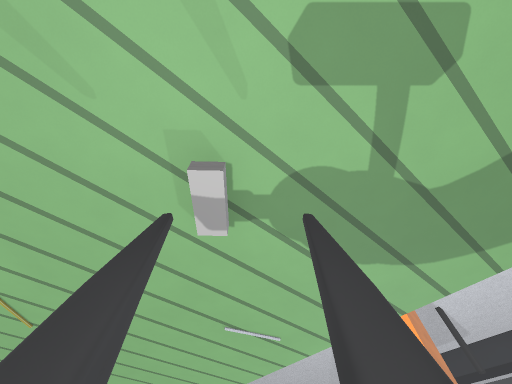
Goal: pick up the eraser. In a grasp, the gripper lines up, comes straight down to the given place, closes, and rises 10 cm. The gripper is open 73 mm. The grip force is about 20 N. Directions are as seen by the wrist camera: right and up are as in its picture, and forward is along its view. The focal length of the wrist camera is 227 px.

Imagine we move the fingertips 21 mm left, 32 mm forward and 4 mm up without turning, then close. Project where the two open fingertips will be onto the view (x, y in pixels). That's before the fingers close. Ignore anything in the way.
(159, 206) and (263, 206)

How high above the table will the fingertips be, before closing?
4 mm

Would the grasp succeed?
Yes.
